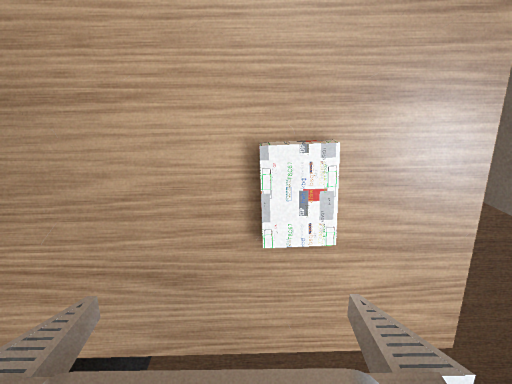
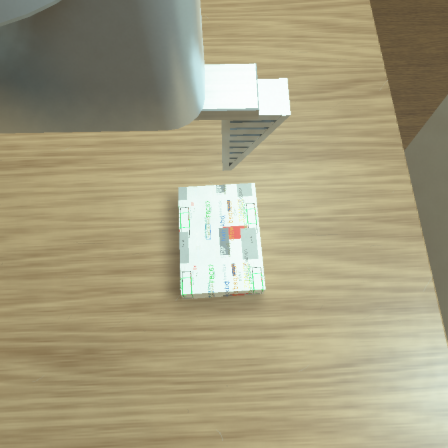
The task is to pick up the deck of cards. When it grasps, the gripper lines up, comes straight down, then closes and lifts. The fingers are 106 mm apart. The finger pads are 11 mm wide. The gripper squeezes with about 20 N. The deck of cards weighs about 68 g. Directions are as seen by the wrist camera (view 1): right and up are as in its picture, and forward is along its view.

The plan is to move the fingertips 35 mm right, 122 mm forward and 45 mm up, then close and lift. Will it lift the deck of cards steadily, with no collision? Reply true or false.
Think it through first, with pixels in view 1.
Open fingertips: (217, 196) and (348, 196)
Their height above the table: 10 mm
Way in: clear.
The fingers overlap it by 6 mm from their tips.
Width at the pads: 59 mm
Once gripped, the pads press on it head-on.
Weight: about 68 g
Center of mass: (298, 194), 1 mm horizontally from the middle of where it's gripped
The pads can hold that.
Answer: true

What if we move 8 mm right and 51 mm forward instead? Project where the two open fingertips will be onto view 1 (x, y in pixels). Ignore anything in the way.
(155, 275) and (337, 274)

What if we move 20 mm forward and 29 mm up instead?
(118, 232) and (336, 231)

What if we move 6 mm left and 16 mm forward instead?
(102, 294) and (325, 293)

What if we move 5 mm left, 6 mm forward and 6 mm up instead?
(94, 289) and (333, 287)

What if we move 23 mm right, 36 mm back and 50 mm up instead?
(117, 188) and (452, 188)

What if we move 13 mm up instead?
(98, 275) and (348, 274)

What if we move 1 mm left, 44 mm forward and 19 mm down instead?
(136, 312) and (325, 311)
